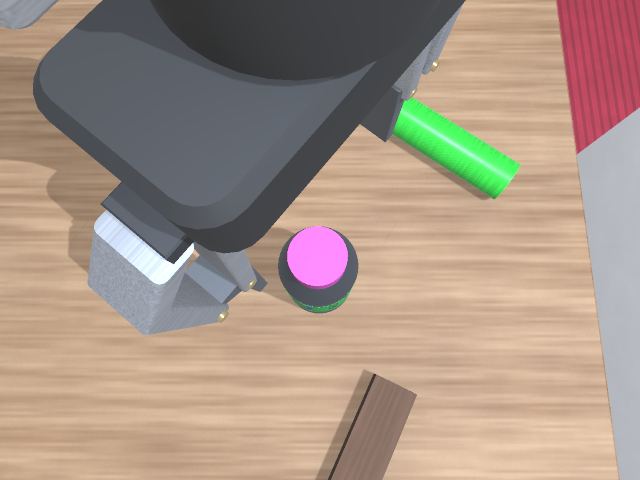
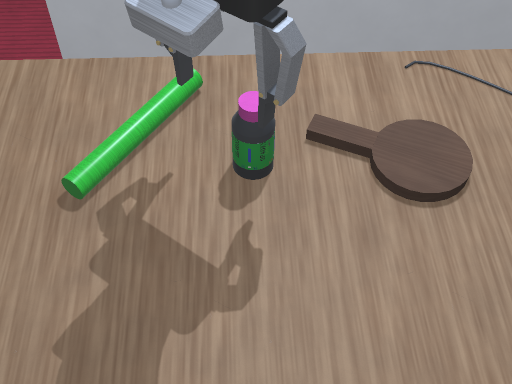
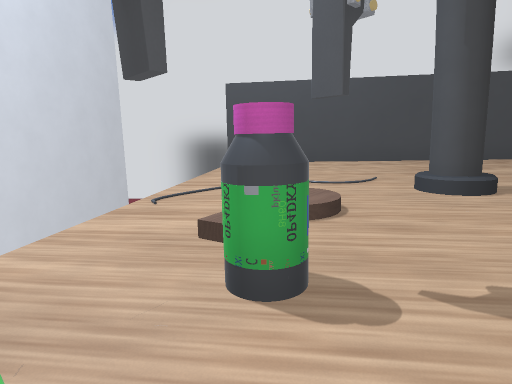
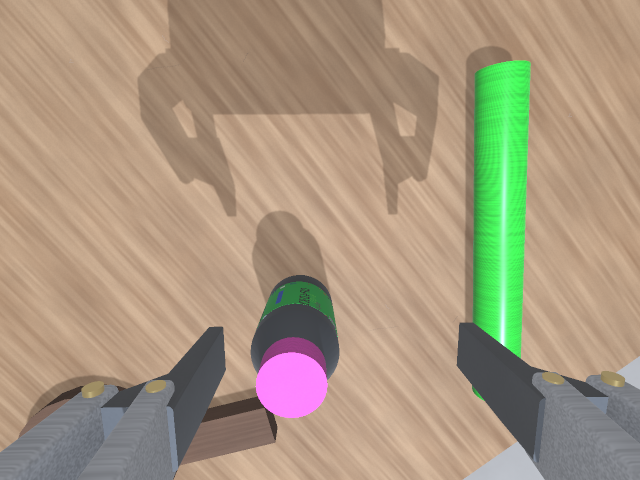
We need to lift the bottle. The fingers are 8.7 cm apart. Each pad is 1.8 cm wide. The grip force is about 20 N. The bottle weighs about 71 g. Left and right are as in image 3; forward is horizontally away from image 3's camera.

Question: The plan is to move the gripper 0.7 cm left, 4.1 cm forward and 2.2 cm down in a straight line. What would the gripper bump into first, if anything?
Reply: Nothing
